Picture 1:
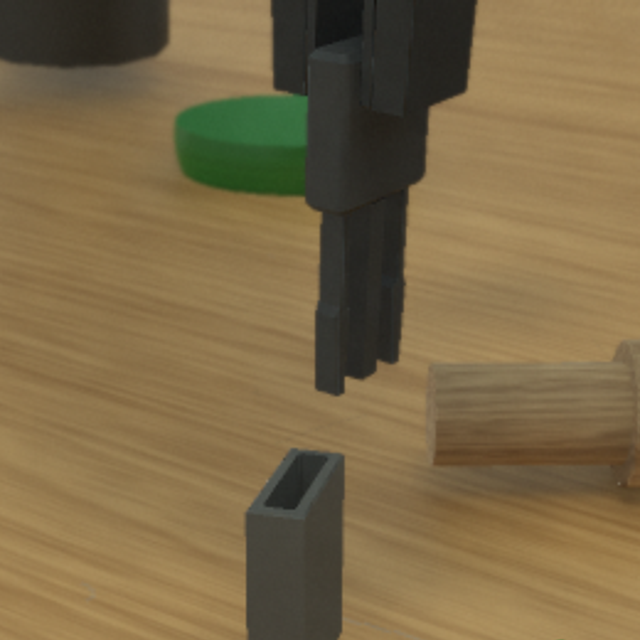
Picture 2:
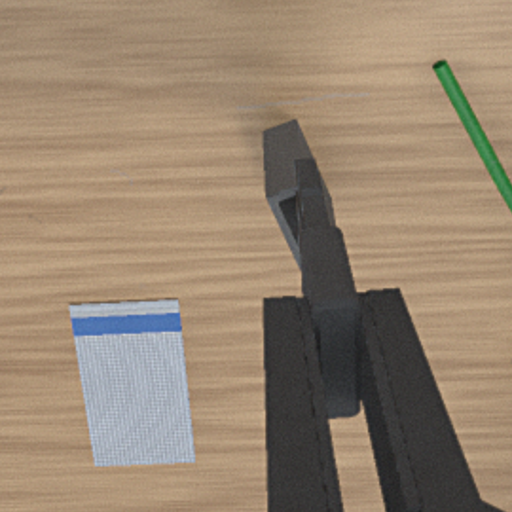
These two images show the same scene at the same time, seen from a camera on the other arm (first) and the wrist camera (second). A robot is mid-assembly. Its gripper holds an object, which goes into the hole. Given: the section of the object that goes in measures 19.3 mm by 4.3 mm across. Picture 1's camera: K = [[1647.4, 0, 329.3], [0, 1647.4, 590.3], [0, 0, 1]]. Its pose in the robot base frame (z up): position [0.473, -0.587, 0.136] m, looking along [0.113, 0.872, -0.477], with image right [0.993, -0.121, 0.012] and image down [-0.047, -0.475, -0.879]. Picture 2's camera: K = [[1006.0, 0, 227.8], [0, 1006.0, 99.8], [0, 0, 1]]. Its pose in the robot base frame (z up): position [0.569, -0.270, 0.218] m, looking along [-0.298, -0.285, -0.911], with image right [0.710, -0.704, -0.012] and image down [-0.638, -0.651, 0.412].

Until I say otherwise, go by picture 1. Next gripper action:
Swing the object's tail end 2 degrees away from the viewer, pivoting on its tip. Turn it 20 degrees anticlockwise, as seen from its tail end. Shift the object 9.1 mm to the left and 13.5 mm toward the viewer. Then slide it straight in.
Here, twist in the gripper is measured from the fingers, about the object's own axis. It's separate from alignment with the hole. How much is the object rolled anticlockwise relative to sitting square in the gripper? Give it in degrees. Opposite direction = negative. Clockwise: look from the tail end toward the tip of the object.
0
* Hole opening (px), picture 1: x=296, y=480
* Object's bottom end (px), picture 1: x=357, y=375
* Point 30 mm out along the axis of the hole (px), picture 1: x=297, y=287
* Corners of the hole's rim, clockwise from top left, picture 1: x=298, y=452, x=329, y=456, x=294, y=510, x=261, y=506
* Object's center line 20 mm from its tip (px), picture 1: x=363, y=249
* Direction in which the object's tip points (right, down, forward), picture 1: [-0.03, 0.86, 0.51]
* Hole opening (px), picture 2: x=305, y=235
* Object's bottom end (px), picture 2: x=306, y=197
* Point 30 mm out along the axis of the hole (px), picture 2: x=314, y=320
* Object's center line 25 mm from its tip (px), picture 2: x=319, y=270
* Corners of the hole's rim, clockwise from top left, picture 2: x=277, y=201, x=298, y=194, x=332, y=267, x=311, y=274
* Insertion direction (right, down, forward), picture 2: [0.01, -0.41, 0.91]
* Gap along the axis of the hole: 11.7 mm
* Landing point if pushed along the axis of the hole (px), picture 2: x=302, y=169
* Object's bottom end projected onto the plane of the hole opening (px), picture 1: x=356, y=445
